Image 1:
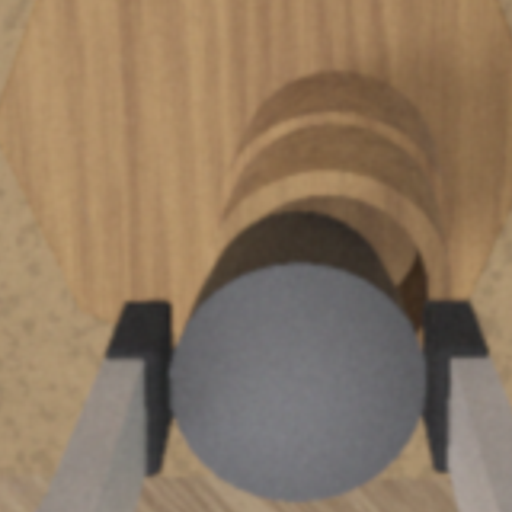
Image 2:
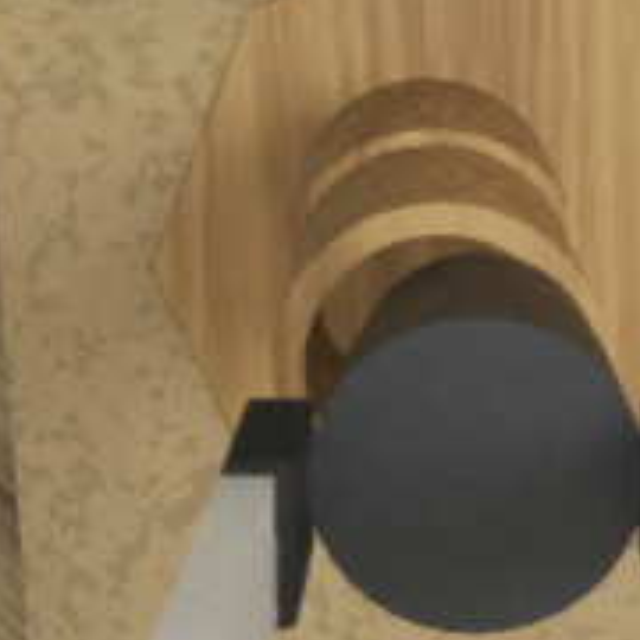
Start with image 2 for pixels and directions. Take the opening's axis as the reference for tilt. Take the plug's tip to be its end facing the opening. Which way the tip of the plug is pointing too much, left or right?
It points too much to the right.

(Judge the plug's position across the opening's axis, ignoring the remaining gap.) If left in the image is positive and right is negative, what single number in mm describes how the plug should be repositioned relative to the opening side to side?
+4 mm

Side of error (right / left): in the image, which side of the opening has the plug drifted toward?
Right

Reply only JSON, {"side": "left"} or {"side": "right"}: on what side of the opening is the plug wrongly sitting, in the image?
{"side": "right"}
